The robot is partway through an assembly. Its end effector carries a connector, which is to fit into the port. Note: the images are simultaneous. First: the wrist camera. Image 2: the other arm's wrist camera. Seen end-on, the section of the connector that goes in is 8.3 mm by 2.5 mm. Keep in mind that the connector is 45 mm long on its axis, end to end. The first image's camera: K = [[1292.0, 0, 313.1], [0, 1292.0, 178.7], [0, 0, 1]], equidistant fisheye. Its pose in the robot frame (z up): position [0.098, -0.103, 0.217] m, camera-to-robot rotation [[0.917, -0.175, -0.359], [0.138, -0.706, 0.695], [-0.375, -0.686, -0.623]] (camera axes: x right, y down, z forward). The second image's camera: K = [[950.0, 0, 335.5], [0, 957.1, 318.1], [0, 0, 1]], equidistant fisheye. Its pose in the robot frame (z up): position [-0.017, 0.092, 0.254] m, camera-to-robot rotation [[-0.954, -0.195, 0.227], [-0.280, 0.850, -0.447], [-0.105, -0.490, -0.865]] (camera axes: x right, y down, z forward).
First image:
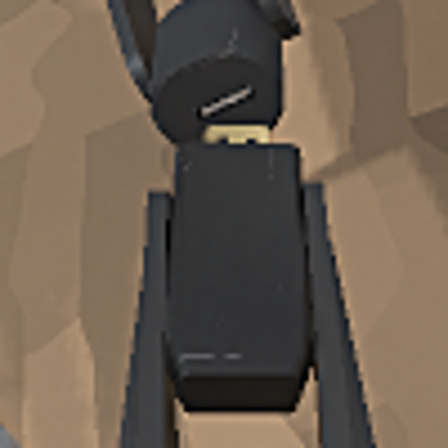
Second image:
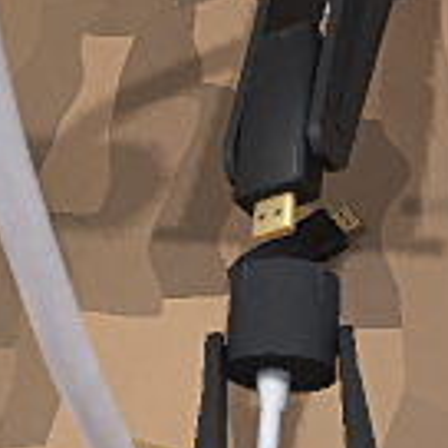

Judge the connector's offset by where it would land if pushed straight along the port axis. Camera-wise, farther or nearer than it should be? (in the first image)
Nearer
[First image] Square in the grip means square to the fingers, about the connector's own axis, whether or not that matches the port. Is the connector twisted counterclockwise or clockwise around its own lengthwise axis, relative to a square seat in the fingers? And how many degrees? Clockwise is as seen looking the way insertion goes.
Clockwise, 4 deg
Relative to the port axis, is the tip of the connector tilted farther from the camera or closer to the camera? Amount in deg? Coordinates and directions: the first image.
0 deg
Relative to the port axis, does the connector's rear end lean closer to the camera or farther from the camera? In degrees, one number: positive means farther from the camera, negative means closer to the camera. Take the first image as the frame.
0
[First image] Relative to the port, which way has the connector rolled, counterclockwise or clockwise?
Clockwise
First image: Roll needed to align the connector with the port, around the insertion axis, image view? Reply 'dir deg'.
ccw 30
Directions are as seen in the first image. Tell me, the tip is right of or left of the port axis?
Right
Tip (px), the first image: (237, 133)
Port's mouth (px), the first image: (225, 105)
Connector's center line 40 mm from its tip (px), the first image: (239, 359)
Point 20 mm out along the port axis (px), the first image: (226, 198)
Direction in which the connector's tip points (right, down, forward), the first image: [-0.05, -0.60, 0.80]
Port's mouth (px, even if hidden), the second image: (280, 281)
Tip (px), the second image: (272, 235)
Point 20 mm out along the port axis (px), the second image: (288, 179)
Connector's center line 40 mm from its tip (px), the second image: (289, 55)
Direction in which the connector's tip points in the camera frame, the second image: [-0.05, 0.90, -0.43]
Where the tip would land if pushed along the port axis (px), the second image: (269, 279)
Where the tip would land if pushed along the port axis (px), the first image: (236, 96)
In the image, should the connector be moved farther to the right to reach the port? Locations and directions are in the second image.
Yes
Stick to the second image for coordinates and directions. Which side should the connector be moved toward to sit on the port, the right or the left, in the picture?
right
